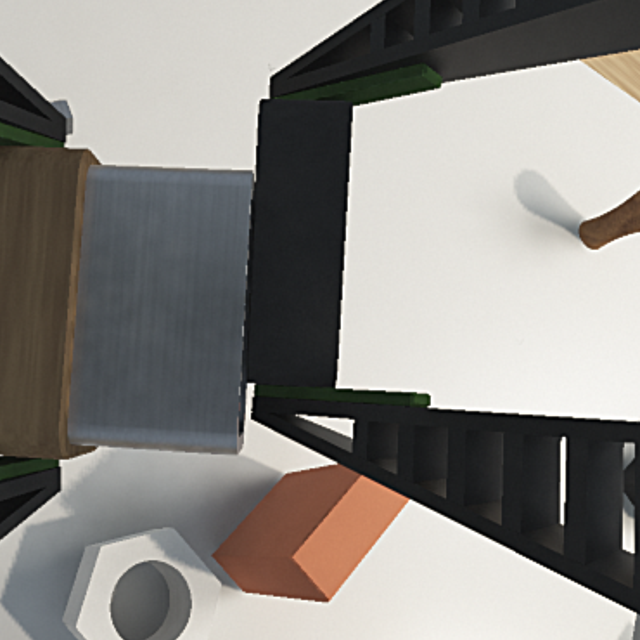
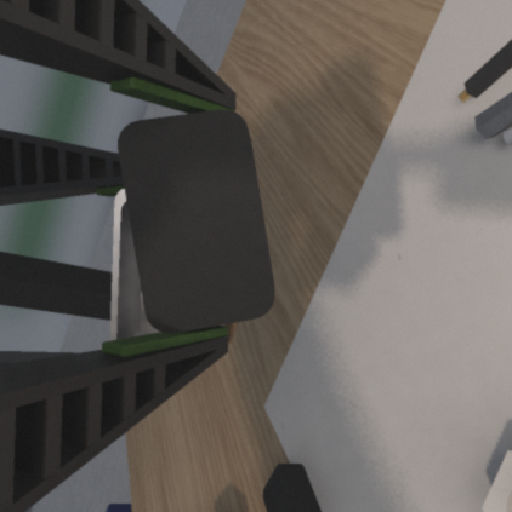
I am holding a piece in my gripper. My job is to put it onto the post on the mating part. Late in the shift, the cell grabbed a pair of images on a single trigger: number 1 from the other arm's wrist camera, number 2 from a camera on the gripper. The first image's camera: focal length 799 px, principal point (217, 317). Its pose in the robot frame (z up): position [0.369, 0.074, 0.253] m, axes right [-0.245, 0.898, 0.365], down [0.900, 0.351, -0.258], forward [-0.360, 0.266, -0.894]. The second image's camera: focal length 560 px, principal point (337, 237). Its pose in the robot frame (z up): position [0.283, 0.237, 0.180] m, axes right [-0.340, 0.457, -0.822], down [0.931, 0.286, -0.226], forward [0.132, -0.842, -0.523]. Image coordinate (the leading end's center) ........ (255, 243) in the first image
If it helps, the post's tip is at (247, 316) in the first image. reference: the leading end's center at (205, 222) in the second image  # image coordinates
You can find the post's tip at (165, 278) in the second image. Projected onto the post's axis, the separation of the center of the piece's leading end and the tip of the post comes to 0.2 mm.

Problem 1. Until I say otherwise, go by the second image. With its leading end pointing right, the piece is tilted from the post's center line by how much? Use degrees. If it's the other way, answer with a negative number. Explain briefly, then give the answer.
Leading end at (205, 222)
10 mm back along its center line: (200, 221)
If it were straight, that would be at (200, 221)
The difference has a component of 0.3 px left
At about 4.7 px/mm, that's 0.3 / 4.7 = 0.1 mm
Its back end leans asin(0.1 / 10) = 1° that way, so its leading end points right
Answer: 1

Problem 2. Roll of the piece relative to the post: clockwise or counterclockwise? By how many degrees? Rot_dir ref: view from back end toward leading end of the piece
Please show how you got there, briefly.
Across its leading end, its midline runs from (190, 127) to (221, 316)
Matched to the post, that would run from (208, 126) to (202, 317)
So it's rolled about 11° counterclockwise
Answer: Counterclockwise, 11 degrees

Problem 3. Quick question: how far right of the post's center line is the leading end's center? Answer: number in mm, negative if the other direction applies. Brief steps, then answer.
Leading end at (205, 222), post at (165, 278)
Gap along the axis ≈ 0.2 mm
Pushed straight on, it lands at (205, 222)
Its miss has a component of 40.3 px right
Scale that way ≈ 4.37 px/mm
Offset = 40.3 / 4.37 = 9.2 mm
Answer: 9.2

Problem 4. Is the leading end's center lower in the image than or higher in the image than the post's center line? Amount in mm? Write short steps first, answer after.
Leading end at (205, 222), post at (165, 278)
Gap along the axis ≈ 0.2 mm
Pushed straight on, it lands at (205, 222)
Its miss has a component of 55.6 px up in the image
Scale that way ≈ 4.26 px/mm
Offset = 55.6 / 4.26 = 13.1 mm
Answer: Higher, 13.1 mm

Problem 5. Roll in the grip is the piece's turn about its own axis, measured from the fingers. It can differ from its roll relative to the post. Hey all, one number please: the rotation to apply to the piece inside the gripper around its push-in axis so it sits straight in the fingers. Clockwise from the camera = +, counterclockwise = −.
11°

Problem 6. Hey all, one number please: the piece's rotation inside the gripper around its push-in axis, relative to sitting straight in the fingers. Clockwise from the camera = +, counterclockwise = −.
-11°

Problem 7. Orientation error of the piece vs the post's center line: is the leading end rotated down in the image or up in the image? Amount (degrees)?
0 degrees

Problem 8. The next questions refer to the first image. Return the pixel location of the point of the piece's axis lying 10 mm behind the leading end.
(315, 245)

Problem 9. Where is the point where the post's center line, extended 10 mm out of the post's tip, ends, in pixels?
(311, 320)

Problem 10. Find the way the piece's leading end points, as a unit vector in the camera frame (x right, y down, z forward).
[-0.99, -0.05, 0.09]

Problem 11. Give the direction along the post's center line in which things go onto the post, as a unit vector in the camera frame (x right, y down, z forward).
[-1.00, -0.05, 0.08]

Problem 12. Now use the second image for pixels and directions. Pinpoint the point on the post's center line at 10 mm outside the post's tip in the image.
(156, 281)

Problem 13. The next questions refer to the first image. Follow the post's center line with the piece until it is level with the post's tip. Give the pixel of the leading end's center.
(254, 243)
